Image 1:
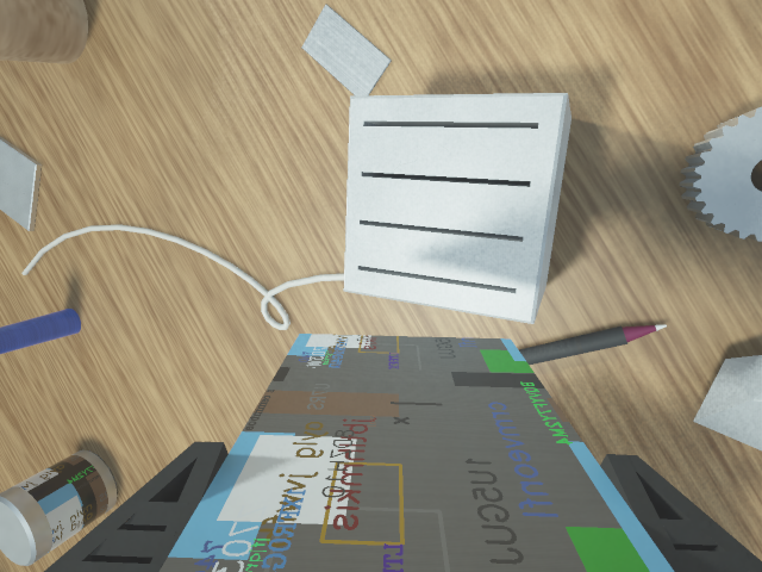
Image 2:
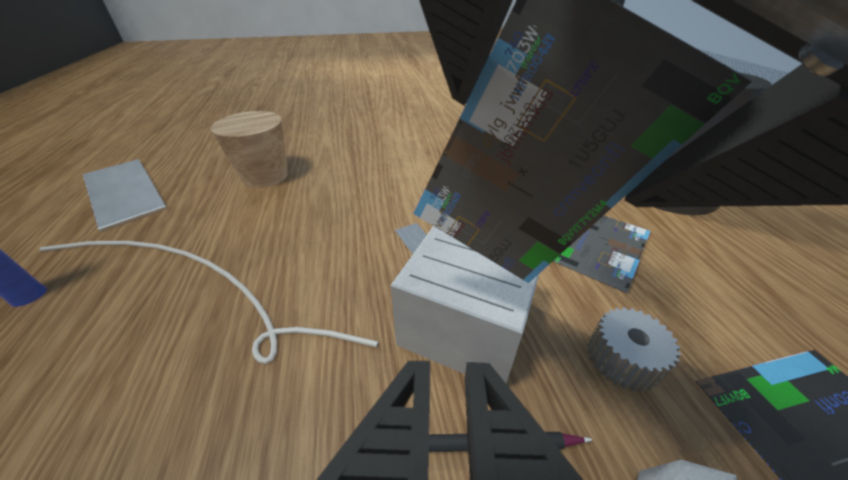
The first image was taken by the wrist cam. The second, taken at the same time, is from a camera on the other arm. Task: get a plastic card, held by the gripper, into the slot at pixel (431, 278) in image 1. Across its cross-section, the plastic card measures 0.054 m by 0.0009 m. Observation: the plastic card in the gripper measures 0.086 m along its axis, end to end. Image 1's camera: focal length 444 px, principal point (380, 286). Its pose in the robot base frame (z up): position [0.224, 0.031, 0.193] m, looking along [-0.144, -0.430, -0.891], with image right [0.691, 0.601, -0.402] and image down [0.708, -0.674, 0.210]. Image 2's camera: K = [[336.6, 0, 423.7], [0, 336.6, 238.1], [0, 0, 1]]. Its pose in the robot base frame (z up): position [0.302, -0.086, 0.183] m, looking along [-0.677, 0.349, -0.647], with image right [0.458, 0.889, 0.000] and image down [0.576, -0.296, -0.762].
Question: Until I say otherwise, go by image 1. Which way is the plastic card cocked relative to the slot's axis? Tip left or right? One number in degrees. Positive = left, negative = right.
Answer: 22
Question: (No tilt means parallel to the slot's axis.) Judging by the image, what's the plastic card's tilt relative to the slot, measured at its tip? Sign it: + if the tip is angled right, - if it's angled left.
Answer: -22°
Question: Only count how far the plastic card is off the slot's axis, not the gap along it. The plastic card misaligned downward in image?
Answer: Yes
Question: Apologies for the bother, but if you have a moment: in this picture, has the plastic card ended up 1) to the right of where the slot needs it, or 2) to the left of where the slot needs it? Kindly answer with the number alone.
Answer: 1
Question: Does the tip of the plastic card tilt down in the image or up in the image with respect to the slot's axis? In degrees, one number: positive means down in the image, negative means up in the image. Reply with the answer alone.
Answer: -1
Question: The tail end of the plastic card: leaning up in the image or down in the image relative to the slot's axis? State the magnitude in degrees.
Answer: down, 1°
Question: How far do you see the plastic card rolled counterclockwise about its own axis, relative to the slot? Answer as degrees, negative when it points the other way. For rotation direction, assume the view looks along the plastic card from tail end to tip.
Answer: 2
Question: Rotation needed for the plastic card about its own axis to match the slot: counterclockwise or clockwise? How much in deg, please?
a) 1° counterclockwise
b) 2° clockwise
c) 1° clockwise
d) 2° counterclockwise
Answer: b
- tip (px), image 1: (404, 337)
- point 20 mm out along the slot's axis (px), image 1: (410, 292)
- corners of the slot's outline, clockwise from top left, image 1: (359, 265), (513, 288), (513, 293), (359, 270)
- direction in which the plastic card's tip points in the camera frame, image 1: [0.03, -0.25, 0.97]
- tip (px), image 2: (470, 248)
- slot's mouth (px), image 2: (458, 292)
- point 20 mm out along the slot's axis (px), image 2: (461, 263)
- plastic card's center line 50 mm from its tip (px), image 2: (545, 149)
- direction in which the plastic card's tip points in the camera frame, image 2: [-0.34, 0.61, 0.72]
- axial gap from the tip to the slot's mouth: 37 mm
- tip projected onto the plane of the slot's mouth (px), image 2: (463, 306)
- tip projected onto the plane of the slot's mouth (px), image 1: (444, 302)
